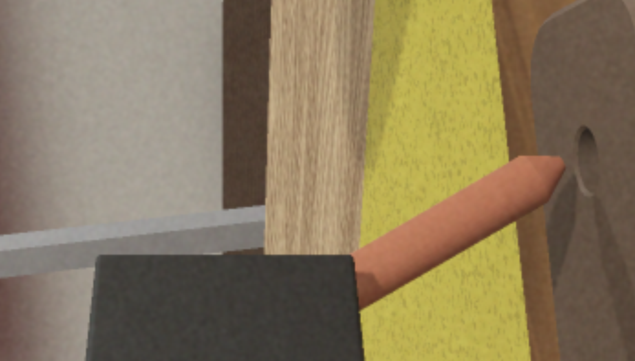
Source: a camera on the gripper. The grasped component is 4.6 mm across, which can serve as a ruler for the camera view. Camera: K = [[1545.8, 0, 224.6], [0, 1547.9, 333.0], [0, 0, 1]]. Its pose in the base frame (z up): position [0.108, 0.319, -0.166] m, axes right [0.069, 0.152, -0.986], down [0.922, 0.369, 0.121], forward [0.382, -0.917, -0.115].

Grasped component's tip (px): (561,162)
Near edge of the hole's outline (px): (597,160)
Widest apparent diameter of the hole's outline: 65 px
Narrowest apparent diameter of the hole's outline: 23 px
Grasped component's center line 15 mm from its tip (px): (409,251)
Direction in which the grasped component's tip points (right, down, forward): [0.87, -0.50, 0.02]
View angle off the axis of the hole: 69.7°
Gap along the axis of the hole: 0.19 cm
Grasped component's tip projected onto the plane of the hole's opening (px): (583,160)
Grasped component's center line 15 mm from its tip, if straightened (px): (390,182)
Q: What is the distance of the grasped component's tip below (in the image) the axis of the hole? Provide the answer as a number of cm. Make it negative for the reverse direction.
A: -0.01
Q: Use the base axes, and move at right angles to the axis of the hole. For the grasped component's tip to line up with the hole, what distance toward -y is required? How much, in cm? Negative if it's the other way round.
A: -0.05
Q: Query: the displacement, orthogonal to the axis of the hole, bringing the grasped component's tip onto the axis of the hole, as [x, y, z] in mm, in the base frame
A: [-0.1, 0.5, 0.0]
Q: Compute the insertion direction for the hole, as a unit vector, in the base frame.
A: [0.00, 0.00, -1.00]
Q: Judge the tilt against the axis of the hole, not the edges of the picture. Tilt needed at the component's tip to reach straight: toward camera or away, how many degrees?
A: Away, 3.4°
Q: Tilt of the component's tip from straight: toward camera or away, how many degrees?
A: Toward, 3.4°
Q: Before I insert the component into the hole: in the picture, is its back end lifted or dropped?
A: Dropped
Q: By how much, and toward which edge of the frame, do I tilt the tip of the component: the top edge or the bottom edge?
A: 23.4° toward the bottom edge
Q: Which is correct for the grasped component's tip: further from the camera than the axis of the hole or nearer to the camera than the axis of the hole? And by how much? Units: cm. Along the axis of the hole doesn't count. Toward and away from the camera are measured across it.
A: Further, 0.05 cm
